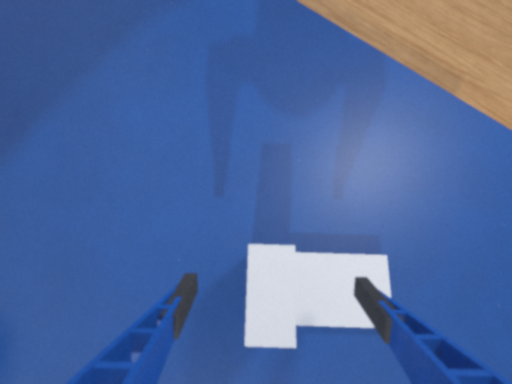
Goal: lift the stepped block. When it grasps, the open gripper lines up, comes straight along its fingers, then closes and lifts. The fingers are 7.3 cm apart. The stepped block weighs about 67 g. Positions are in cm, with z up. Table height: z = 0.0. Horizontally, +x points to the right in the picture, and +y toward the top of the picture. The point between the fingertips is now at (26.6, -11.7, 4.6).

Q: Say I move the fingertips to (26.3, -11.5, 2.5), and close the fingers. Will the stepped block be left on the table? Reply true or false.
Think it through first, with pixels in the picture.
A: Open fingertips: (200, 276) and (333, 279)
Their height above the table: 2.5 cm
Way in: clear.
The fingers overlap it by 3.7 cm from their tips.
Width at the pads: 2.0 cm
Once gripped, the pads press on it head-on.
Weight: about 67 g
Center of mass: (293, 288)
The pads can hold that.
Answer: false
